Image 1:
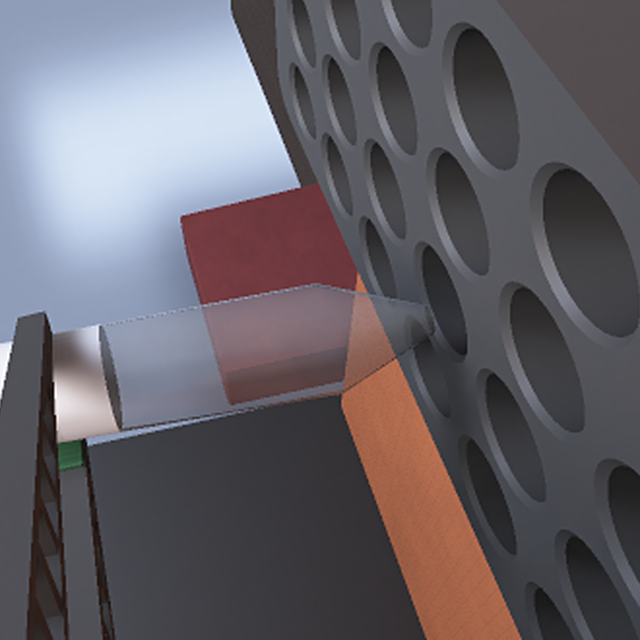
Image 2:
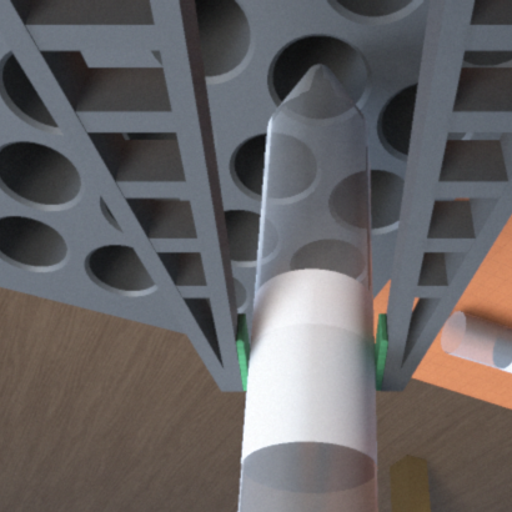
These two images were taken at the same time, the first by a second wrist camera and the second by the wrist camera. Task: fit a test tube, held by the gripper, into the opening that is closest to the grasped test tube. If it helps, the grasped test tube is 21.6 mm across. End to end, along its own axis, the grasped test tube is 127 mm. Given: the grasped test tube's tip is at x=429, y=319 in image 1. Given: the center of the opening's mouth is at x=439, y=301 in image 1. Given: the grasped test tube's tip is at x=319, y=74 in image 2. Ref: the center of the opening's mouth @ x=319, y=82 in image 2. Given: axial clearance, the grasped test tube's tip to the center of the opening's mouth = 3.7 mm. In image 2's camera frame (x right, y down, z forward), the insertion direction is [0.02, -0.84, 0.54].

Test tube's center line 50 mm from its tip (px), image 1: x=176, y=365
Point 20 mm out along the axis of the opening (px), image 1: x=338, y=323
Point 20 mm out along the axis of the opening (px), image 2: x=318, y=139
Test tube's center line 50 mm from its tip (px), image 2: x=315, y=247
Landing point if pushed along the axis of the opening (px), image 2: x=320, y=64
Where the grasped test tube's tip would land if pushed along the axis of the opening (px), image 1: x=449, y=314

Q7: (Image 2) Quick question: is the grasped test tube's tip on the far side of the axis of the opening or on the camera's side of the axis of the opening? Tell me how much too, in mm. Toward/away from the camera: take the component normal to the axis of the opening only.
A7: Camera's side, 4.6 mm

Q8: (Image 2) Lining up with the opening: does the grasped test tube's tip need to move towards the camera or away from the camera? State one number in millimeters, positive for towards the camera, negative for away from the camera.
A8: -4.6

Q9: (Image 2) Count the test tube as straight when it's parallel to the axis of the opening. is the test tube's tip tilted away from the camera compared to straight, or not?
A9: no

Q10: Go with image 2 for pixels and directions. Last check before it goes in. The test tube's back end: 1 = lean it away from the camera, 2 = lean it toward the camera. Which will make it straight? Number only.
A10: 2

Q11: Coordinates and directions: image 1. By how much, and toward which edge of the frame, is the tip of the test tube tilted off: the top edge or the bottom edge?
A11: 2° toward the bottom edge

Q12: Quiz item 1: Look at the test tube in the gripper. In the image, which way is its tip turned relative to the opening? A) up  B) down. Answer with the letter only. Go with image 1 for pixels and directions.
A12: B

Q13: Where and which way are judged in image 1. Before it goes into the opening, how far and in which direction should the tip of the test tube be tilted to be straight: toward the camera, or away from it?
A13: 2° away from the camera

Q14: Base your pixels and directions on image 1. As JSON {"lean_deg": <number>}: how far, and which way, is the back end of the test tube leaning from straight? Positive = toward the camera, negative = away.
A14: {"lean_deg": -2}
